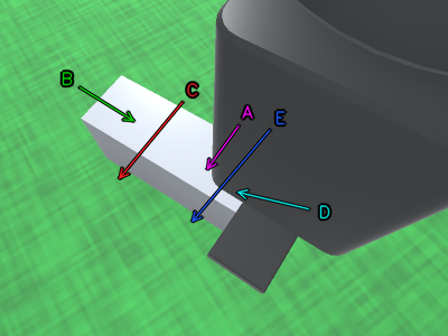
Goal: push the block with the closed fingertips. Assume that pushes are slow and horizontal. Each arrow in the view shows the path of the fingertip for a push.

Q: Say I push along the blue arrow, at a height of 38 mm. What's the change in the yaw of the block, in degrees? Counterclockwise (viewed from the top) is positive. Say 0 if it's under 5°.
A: -50
